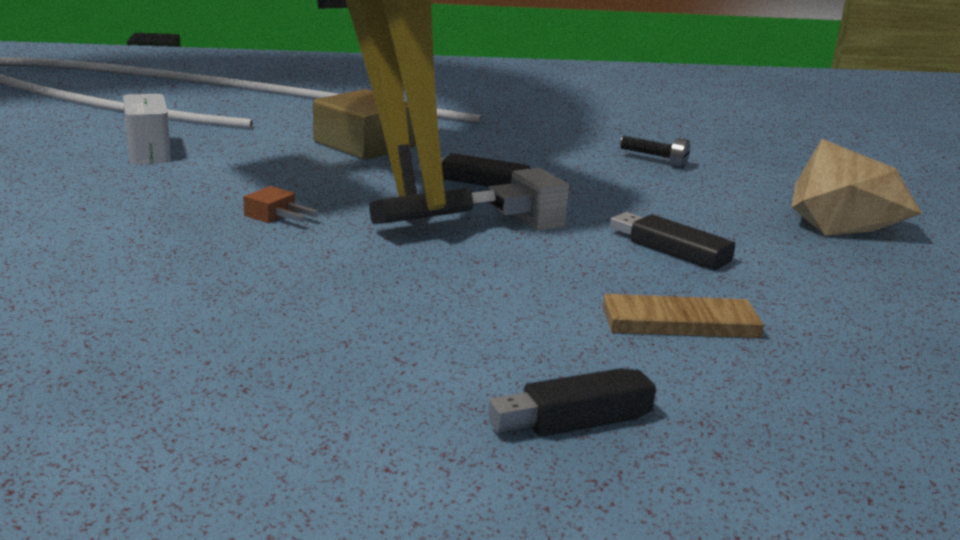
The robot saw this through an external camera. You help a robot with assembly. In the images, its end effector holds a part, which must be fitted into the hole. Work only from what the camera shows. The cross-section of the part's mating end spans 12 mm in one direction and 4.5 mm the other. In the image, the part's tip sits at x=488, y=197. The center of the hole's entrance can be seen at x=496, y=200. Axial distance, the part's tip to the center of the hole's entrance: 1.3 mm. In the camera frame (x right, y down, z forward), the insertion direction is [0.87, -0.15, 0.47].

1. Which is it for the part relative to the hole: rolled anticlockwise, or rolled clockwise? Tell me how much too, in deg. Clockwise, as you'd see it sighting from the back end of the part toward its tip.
Anticlockwise, 26.1°
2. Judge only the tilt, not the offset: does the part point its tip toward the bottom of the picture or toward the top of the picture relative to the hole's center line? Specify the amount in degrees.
0.0°
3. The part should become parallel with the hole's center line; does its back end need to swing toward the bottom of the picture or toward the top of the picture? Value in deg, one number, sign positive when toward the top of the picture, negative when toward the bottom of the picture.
0.0
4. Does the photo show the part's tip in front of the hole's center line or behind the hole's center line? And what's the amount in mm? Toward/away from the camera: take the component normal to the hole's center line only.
Behind, 4 mm
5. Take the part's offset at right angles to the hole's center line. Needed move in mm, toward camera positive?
4 mm
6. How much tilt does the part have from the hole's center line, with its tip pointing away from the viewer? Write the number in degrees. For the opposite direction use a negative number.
0.0
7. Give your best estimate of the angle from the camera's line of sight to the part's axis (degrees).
61.0°
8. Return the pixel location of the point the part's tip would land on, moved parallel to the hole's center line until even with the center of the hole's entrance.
x=491, y=196
